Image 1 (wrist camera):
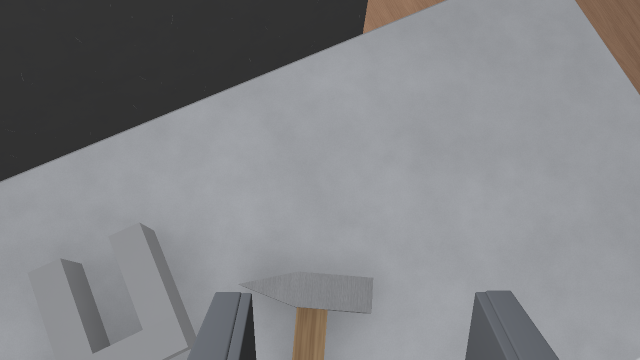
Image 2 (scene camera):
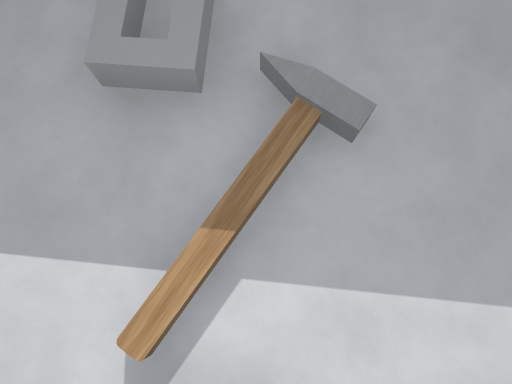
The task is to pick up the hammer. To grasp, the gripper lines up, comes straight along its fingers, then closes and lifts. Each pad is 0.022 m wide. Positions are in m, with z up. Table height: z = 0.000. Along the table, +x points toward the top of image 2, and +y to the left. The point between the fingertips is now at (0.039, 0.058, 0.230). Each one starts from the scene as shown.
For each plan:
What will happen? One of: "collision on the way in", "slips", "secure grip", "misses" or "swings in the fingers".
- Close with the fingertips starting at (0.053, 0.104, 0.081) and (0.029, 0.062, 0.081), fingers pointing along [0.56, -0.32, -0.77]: misses
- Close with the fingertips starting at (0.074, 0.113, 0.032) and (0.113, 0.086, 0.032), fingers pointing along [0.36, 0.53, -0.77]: misses
